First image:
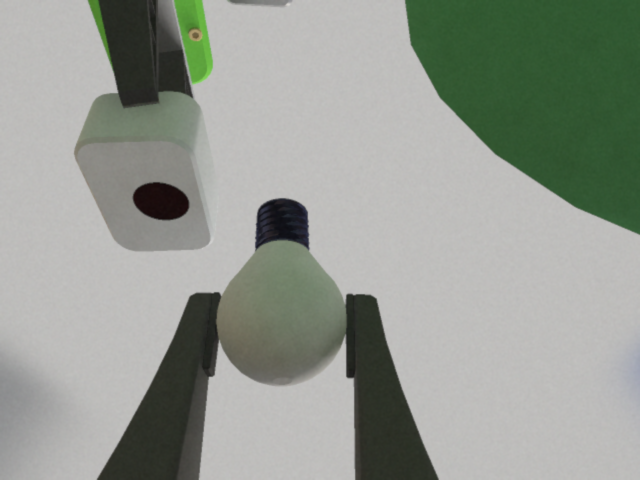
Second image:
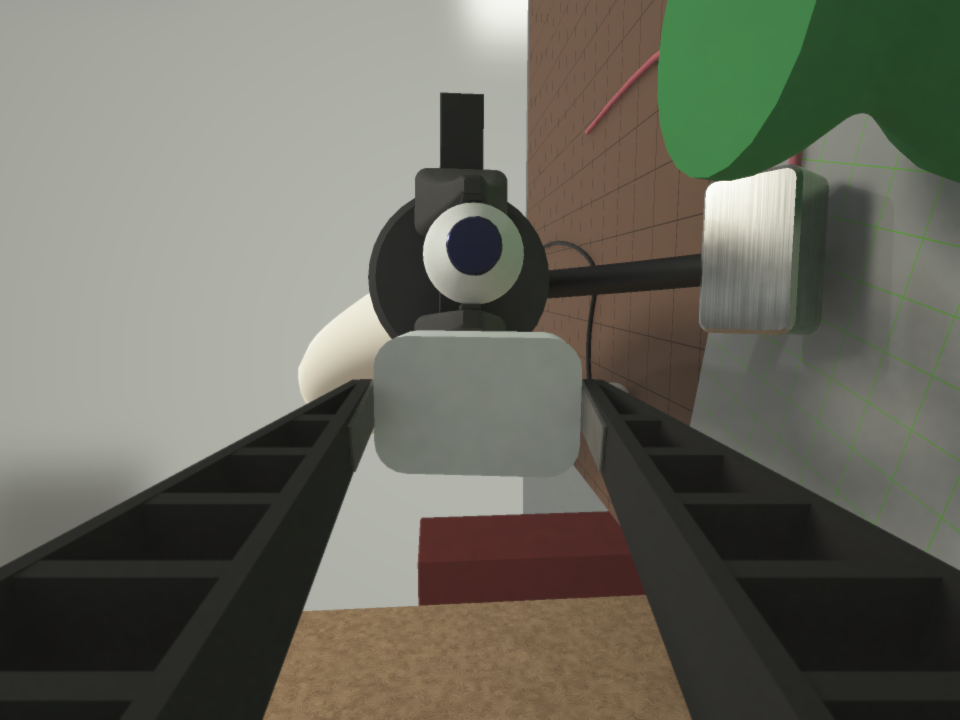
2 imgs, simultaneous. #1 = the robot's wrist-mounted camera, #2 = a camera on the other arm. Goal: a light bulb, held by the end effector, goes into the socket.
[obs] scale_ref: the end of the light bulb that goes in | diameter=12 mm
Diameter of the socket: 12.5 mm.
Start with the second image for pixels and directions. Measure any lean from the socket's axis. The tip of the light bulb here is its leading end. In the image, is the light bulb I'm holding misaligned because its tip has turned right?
Yes

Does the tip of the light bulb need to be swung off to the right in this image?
No.

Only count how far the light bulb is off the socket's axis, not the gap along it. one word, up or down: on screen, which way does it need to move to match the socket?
down

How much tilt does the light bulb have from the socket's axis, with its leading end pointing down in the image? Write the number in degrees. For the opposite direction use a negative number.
0
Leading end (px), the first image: (282, 213)
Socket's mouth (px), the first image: (161, 202)
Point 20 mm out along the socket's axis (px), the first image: (146, 272)
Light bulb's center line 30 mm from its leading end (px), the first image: (282, 333)
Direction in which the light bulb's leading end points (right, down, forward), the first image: [-0.05, -0.81, 0.59]
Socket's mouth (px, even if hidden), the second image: (480, 379)
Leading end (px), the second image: (474, 244)
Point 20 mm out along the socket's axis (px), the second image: (484, 366)
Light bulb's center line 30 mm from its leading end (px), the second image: (473, 255)
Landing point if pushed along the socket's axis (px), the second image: (473, 243)
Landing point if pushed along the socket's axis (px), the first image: (282, 203)

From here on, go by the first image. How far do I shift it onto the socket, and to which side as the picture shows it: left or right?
27 mm to the left
